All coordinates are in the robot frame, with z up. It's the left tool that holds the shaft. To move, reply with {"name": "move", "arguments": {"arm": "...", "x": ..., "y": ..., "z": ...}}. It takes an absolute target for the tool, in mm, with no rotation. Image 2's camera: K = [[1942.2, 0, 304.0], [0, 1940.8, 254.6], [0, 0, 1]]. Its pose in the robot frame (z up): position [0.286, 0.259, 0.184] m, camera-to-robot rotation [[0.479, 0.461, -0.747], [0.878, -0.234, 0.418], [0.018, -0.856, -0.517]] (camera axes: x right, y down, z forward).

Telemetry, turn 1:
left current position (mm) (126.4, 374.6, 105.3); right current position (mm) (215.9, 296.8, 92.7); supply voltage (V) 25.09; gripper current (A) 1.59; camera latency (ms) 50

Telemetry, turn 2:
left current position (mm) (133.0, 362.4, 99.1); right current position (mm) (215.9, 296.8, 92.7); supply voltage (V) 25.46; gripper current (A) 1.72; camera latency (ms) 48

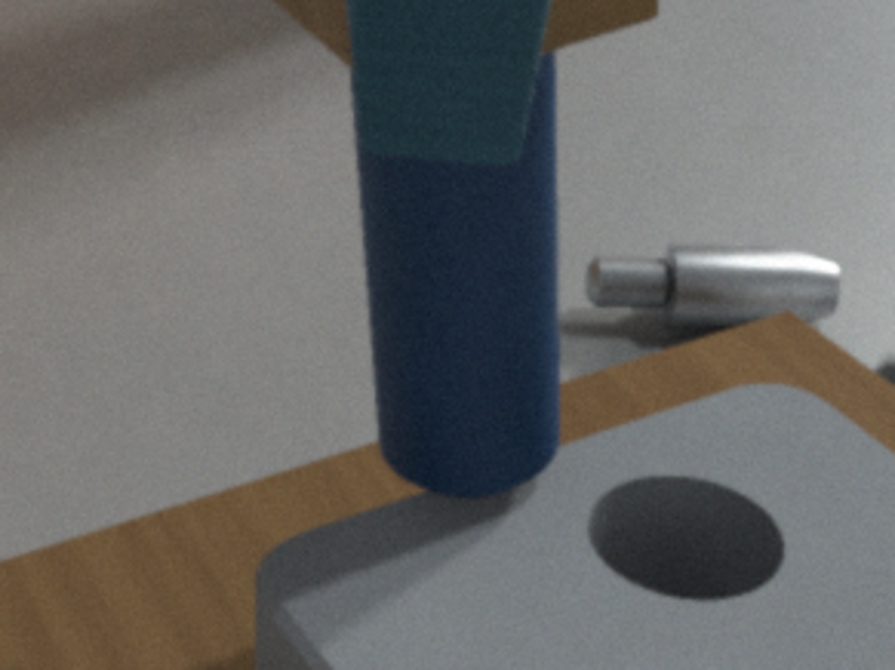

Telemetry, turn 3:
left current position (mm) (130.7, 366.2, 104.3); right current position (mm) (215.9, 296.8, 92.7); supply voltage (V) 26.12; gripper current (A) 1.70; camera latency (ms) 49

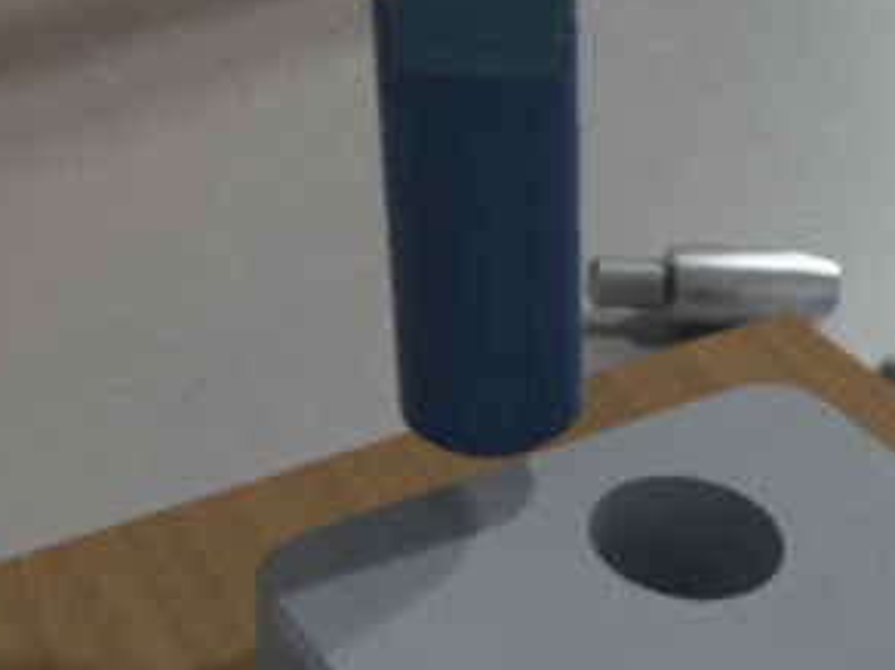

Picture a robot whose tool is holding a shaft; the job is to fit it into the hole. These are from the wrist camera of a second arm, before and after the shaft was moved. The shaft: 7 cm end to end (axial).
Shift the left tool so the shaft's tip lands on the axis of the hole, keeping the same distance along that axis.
{"name": "move", "arguments": {"arm": "left", "x": 152.9, "y": 378.6, "z": 104.3}}
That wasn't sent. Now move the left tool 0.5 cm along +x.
{"name": "move", "arguments": {"arm": "left", "x": 135.7, "y": 366.2, "z": 104.3}}
